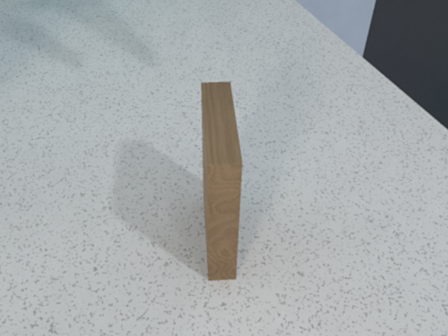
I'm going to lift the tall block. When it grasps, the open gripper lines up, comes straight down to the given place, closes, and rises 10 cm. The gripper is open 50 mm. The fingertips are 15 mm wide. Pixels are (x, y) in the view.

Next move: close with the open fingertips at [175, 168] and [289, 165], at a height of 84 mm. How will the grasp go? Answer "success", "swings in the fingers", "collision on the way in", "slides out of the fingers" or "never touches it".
success
